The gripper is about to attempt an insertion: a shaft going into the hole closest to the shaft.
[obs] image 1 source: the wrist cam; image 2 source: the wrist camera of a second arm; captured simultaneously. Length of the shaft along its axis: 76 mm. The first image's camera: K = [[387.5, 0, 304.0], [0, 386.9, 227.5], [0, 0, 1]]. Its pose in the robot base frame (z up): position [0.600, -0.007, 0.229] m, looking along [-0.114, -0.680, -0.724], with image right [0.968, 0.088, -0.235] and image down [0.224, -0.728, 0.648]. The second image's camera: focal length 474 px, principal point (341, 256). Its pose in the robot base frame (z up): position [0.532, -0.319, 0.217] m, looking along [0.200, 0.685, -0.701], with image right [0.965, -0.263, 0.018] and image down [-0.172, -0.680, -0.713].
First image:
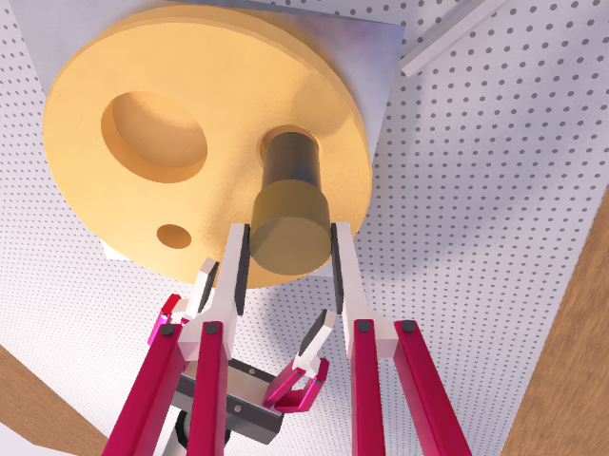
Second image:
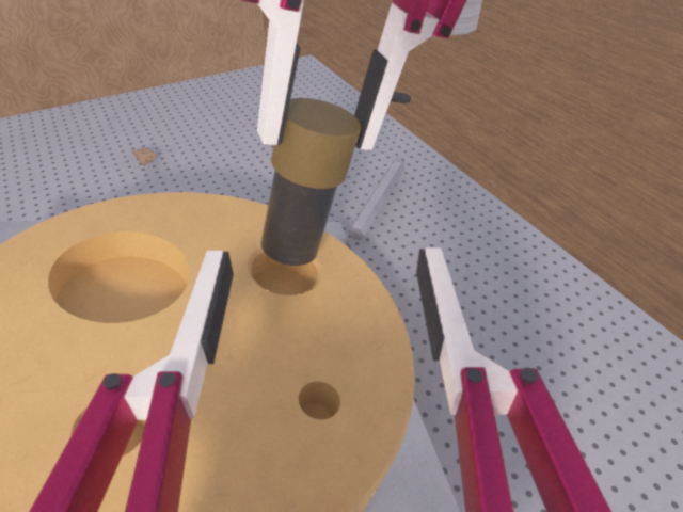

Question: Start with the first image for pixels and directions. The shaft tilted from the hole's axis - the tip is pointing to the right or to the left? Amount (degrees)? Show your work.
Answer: Tip at (291, 156)
50 mm back along its center line: (291, 210)
If it were straight, that would be at (286, 211)
The difference has a component of 4.7 px to the right
At about 2.05 px/mm, that's 4.7 / 2.05 = 2.3 mm
Its back end leans asin(2.3 / 50) = 3° that way, so its tip points to the left
So: 3 deg left
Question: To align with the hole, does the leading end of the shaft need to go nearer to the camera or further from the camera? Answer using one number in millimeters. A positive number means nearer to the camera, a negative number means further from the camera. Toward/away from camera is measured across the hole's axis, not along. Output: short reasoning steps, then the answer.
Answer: The first image: tip at (291, 156), hole at (289, 153)
The second image: tip at (289, 246), hole at (285, 268)
Let g be the gap along the axis, d the offset away from the first image's camera, and s the offset to the right in the first image
s ≈ 1.8 mm
In the first image it looks 1.0 mm out along the axis: 0.53 g + 0.85 d - 0.01 s = 1.0
In the second image it looks 12.1 mm out along the axis: 0.73 g - 0.66 d + 0.19 s = 12.1
Solving: g = 11.0 mm, d = -5.7 mm
So: -5.7
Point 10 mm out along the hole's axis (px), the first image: (288, 163)
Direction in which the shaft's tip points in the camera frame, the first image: [-0.02, -0.67, 0.74]
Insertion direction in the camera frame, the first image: [0.03, -0.68, 0.73]
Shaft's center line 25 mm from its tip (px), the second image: (298, 209)
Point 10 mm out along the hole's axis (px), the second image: (287, 254)
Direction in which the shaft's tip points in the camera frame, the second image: [-0.25, 0.75, 0.61]
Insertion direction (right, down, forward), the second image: [-0.22, 0.73, 0.65]
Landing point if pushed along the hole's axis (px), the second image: (286, 260)
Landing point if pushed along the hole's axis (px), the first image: (292, 146)
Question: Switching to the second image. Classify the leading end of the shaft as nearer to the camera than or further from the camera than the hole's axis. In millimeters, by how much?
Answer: 6.0 mm further
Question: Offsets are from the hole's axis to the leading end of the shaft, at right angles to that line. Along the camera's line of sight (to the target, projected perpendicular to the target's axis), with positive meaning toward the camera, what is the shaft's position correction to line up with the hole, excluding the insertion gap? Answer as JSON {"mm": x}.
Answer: {"mm": 6.0}
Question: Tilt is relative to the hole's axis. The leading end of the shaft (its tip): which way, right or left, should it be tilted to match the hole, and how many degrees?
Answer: Right, 2°
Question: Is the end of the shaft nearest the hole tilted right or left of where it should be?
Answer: left
